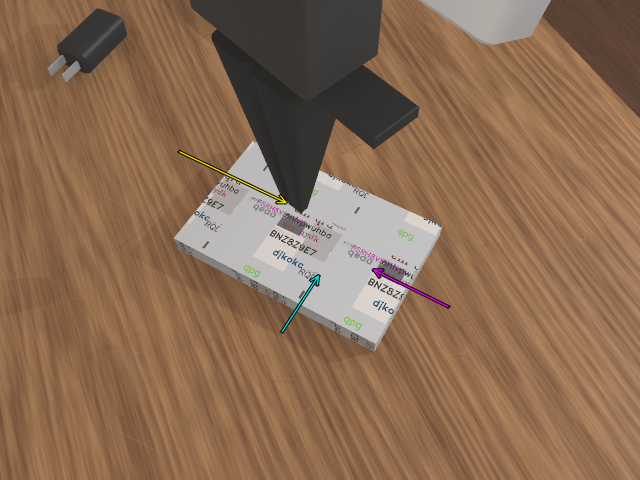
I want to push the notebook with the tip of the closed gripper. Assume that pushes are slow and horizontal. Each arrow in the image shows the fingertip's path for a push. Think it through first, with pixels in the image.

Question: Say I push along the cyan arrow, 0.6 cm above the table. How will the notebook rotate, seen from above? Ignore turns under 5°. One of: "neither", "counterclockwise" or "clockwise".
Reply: Center of mass: [308, 237]
Path: [282, 331] to [318, 276]
Looking along the push, its line passes 1.8 cm right of the center of mass.
Pushing on the right turns it counterclockwise.
Answer: counterclockwise
